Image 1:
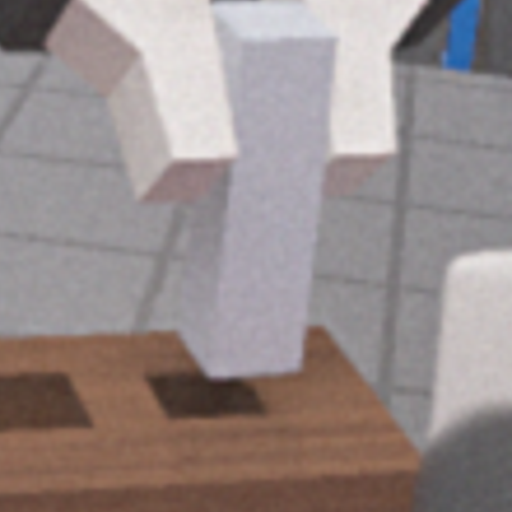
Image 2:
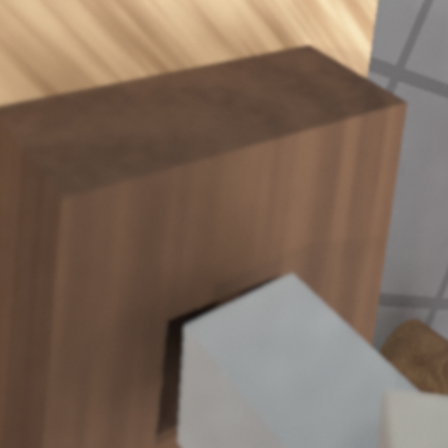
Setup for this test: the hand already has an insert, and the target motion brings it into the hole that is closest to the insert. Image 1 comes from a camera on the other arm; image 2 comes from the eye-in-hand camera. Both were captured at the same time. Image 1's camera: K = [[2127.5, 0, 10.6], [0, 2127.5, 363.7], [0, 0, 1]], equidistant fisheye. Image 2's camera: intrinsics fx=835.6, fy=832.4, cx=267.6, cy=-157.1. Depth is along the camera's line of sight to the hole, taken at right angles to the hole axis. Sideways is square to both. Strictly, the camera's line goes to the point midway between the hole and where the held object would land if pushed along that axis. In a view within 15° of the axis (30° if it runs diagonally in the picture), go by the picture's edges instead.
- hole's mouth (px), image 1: [204, 392]
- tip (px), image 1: [237, 356]
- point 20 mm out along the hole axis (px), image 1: [218, 258]
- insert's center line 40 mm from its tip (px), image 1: [267, 80]
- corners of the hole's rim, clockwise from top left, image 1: [144, 372], [236, 368], [266, 413], [170, 418]
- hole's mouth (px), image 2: [219, 357]
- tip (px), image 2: [232, 349]
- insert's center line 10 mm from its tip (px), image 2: [296, 423]
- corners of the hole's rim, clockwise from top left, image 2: [170, 323], [276, 279], [263, 387], [158, 439]
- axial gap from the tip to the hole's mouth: 4.4 mm
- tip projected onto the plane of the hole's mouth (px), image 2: [209, 322]
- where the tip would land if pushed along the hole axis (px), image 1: [234, 384]
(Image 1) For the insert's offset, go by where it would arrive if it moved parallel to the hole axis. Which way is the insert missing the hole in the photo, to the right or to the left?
It's missing it to the right.
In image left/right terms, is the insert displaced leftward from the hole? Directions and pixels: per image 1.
No
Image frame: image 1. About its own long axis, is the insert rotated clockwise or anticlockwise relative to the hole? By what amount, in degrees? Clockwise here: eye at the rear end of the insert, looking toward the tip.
anticlockwise, 3°
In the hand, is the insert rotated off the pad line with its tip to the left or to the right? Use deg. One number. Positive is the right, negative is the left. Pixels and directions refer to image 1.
+1
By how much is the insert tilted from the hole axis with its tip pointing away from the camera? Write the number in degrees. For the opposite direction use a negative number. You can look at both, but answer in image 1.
+1
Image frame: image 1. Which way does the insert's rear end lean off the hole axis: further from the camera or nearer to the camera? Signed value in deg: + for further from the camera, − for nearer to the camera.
-1
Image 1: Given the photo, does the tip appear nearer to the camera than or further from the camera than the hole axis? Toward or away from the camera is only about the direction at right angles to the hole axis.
further
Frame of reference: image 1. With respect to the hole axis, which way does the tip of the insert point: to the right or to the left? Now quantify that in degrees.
0°
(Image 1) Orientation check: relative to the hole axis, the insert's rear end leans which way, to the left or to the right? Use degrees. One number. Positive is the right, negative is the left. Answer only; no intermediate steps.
0
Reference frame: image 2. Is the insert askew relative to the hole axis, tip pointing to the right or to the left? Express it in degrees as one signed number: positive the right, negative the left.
-1
